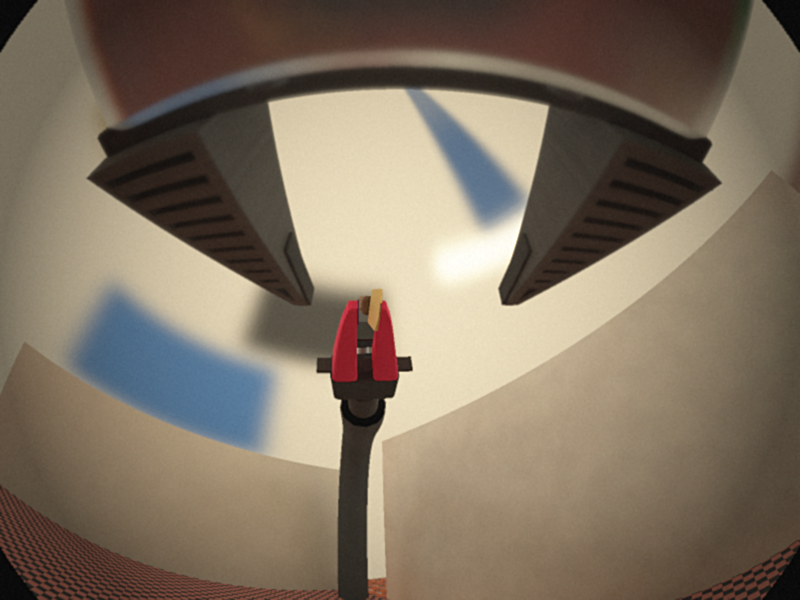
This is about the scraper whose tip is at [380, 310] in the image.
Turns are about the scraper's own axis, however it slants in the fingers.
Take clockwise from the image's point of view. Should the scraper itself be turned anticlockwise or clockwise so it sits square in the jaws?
Anticlockwise
